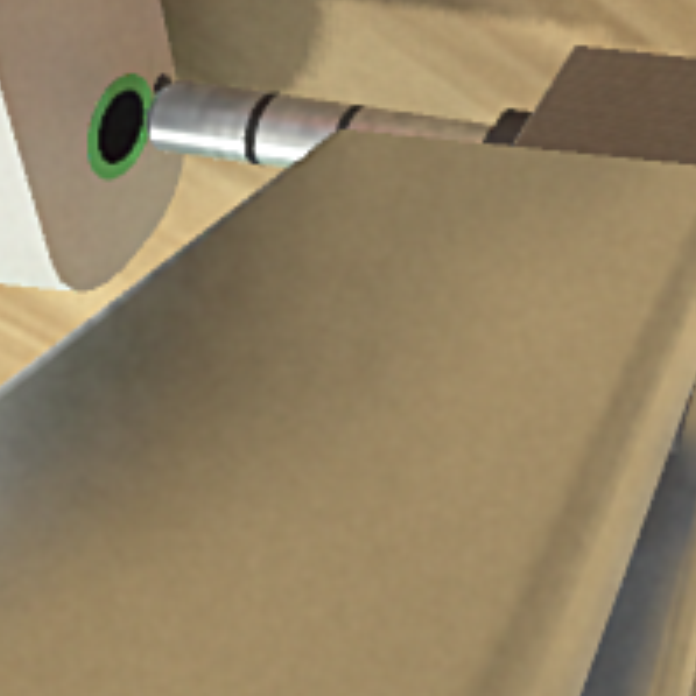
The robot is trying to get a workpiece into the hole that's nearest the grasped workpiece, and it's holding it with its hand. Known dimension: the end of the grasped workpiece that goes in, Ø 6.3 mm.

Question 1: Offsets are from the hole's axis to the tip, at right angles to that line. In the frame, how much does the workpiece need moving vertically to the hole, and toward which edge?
1 mm, toward the bottom edge

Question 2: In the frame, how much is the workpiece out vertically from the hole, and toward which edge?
1 mm, toward the top edge

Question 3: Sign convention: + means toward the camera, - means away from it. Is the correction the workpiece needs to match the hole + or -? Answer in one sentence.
The correction is -.
